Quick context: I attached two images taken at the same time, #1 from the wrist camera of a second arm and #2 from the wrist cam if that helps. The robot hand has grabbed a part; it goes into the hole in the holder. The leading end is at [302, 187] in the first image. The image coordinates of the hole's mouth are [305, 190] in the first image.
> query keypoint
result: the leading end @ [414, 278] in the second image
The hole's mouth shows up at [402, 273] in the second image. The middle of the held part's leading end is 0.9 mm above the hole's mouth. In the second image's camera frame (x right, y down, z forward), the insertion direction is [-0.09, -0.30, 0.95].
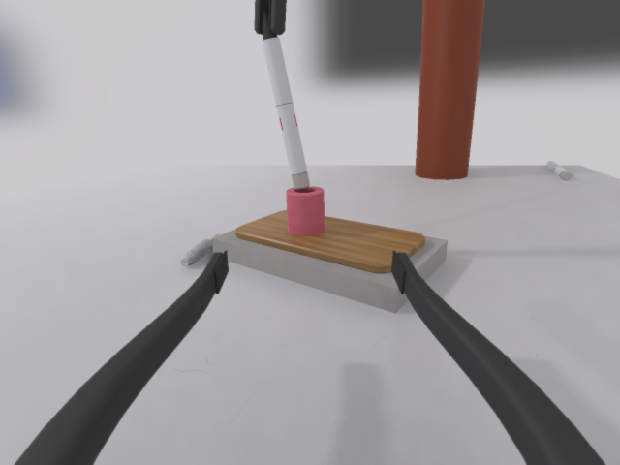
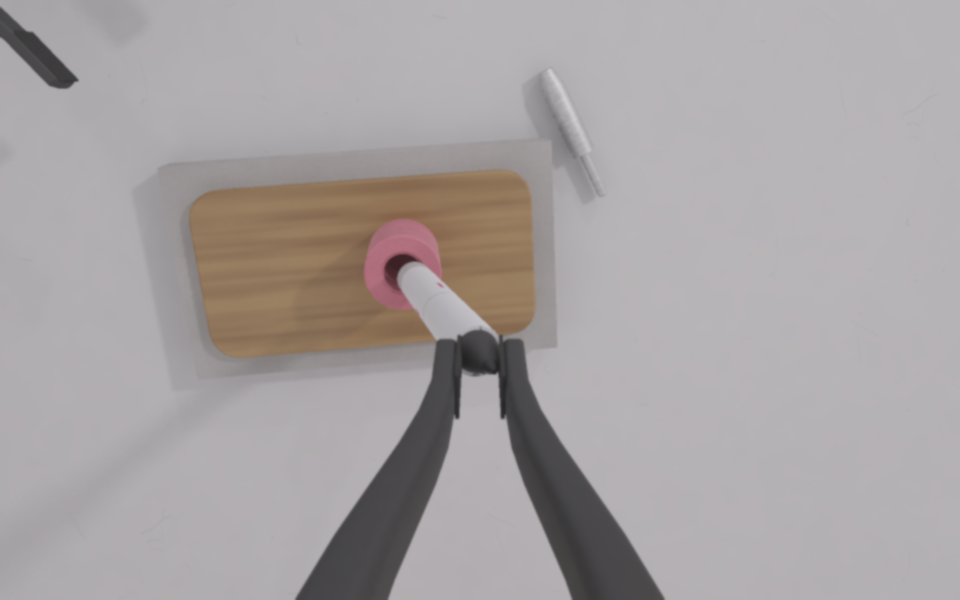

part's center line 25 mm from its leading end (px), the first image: [294, 149]
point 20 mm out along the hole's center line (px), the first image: [303, 159]
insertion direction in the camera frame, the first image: [0.03, 0.94, 0.33]
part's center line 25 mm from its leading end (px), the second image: [426, 292]
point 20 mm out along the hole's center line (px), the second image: [402, 291]
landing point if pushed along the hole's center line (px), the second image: [414, 277]
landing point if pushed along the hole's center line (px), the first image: [302, 189]
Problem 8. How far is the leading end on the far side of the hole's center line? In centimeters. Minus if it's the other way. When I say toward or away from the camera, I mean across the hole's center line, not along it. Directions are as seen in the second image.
+0.1
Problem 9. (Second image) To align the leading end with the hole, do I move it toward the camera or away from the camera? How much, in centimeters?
0.1 cm toward
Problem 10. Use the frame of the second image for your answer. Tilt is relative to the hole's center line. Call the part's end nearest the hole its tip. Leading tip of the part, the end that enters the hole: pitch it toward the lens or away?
Toward the lens
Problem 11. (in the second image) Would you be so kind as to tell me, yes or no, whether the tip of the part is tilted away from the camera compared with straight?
Yes
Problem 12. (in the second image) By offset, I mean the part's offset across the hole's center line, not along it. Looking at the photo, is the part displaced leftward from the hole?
No
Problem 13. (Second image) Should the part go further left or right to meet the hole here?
left
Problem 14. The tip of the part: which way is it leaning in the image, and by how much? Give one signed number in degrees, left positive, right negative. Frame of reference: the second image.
8°
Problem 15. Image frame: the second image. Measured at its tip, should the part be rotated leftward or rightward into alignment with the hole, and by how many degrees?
Rightward, 8°
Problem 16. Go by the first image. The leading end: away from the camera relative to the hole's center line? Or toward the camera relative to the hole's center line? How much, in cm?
0.3 cm away
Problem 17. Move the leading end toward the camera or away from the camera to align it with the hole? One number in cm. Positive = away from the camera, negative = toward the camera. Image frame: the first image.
-0.3
